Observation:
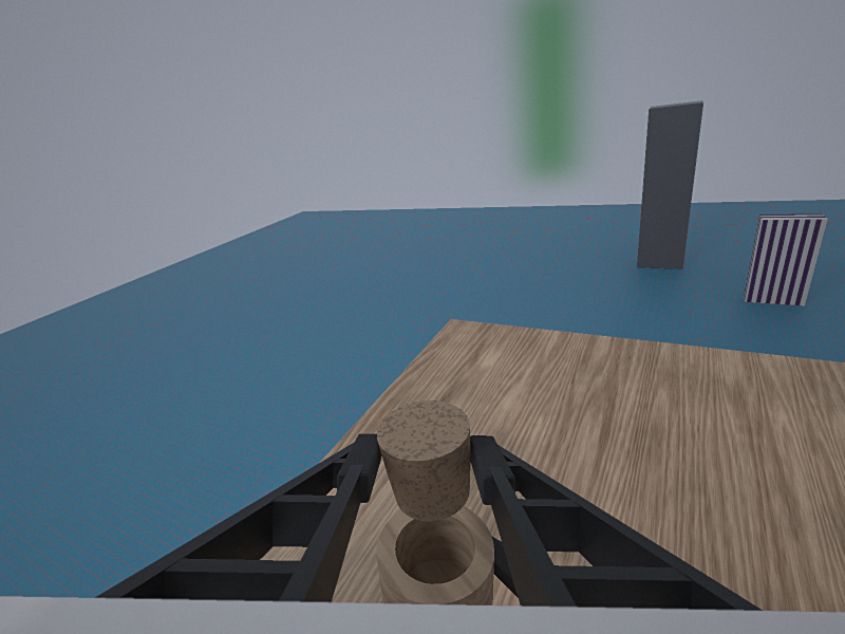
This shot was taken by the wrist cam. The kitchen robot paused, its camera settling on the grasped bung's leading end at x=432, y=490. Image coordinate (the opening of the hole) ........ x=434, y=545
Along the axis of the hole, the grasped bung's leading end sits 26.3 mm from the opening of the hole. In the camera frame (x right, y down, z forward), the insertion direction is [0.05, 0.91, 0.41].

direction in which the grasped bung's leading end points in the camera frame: [0.12, 0.91, 0.40]
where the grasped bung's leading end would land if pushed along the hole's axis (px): x=435, y=543
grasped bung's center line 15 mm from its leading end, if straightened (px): x=430, y=456
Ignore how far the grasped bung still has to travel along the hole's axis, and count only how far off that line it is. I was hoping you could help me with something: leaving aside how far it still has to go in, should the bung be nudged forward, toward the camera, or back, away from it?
forward
